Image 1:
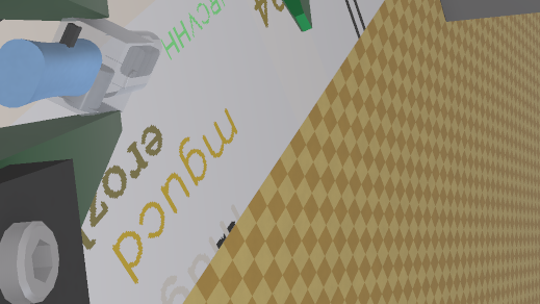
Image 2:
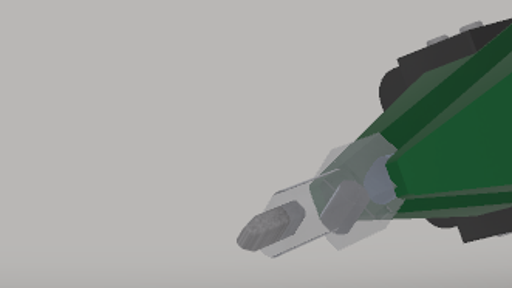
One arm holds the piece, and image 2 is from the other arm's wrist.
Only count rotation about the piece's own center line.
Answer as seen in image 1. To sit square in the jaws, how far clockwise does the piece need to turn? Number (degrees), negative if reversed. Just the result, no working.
-31
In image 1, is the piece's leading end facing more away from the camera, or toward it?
away
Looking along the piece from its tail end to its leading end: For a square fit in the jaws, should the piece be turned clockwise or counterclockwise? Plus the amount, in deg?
31° counterclockwise
